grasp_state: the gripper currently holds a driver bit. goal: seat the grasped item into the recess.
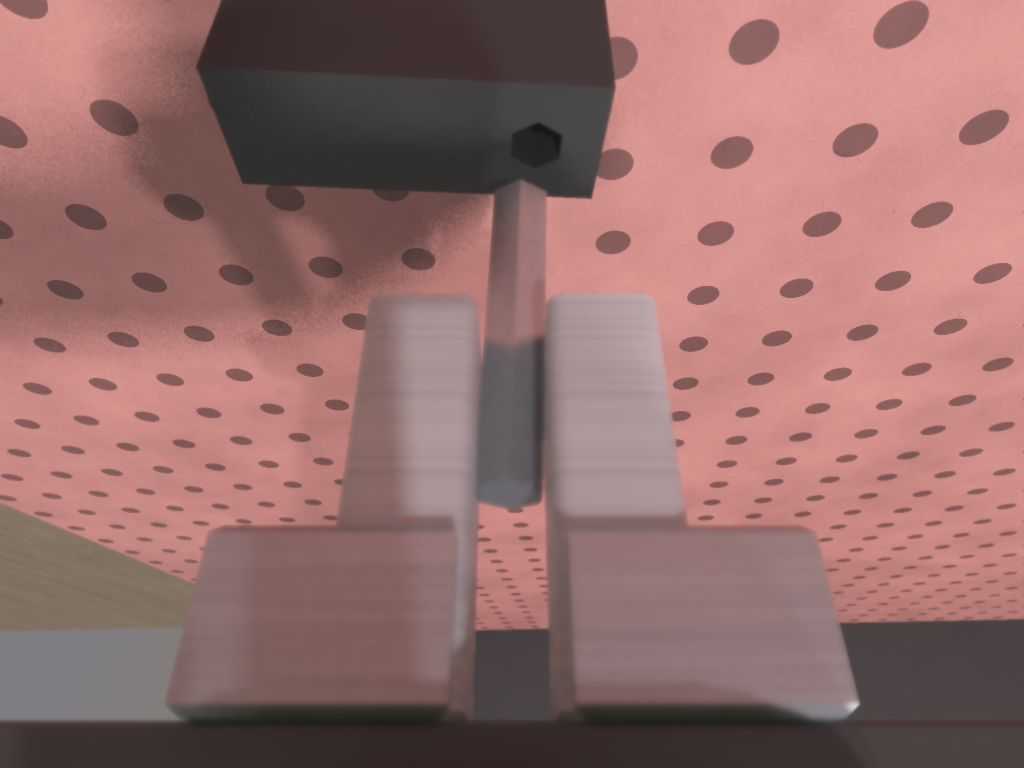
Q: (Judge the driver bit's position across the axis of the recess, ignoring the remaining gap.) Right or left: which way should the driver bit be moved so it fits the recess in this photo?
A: right

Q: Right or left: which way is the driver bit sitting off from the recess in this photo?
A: left

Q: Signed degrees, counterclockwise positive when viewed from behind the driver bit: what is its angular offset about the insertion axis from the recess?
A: +3

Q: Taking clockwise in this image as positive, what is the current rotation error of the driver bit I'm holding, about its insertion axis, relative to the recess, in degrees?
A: -3°

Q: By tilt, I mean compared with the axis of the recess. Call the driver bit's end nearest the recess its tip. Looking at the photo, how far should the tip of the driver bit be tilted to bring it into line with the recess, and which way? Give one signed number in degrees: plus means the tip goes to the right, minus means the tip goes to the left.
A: -2°
